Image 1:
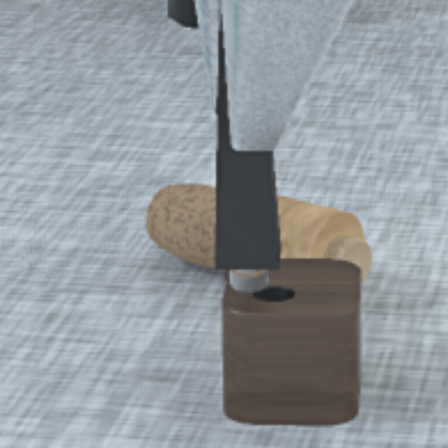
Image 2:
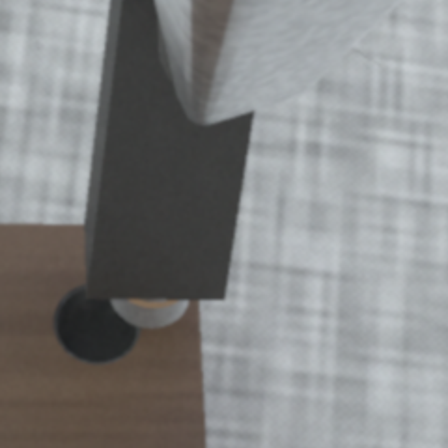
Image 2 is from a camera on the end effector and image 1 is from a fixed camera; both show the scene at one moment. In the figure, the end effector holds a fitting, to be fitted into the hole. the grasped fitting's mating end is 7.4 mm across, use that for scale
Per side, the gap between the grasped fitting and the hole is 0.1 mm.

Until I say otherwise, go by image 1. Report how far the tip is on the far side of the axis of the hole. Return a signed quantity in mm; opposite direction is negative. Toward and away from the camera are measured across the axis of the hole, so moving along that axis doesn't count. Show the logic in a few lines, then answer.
Image 1: tip at (249, 282), hole at (274, 293)
Image 2: tip at (149, 296), hole at (97, 323)
Let g be the gap along the axis, d the offset away from image 1's camera, and s the offset to the right in image 1
s ≈ -4.9 mm
In image 1 it looks 2.1 mm out along the axis: 0.93 g + 0.37 d = 2.1
In image 2 it looks 3.0 mm out along the axis: 0.39 g - 0.91 d - 0.17 s = 3.0
Solving: g = 2.7 mm, d = -1.2 mm
Answer: -1.2

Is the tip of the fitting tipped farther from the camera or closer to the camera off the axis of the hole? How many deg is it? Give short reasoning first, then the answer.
If it were straight, the fitting would be seen about 68° from end-on
It's seen about 58° from end-on
Its rear end leans 68 - 58 = 10° closer to the camera, so its tip points farther from the camera
Answer: farther, 10°

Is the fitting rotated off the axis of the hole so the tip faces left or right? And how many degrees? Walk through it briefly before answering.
Tip at (249, 282)
20 mm back along its center line: (246, 192)
If it were straight, that would be at (248, 185)
The difference has a component of 1.8 px left
At about 5.31 px/mm, that's 1.8 / 5.31 = 0.3 mm
Its rear end leans asin(0.3 / 20) = 1° that way, so its tip points right
Answer: right, 1°
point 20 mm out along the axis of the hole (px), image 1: (273, 196)
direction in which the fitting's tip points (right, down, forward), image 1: [0.00, 0.87, 0.50]
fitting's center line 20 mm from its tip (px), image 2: (169, 146)
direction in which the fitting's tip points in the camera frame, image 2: [-0.12, 0.40, 0.91]
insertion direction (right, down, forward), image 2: [-0.12, 0.24, 0.96]
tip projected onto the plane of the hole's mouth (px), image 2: (146, 308)
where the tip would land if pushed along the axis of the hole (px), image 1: (249, 296)

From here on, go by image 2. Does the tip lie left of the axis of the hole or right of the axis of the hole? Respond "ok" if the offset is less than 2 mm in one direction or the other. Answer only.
right

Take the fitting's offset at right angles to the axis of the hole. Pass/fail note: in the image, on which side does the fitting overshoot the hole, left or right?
Right
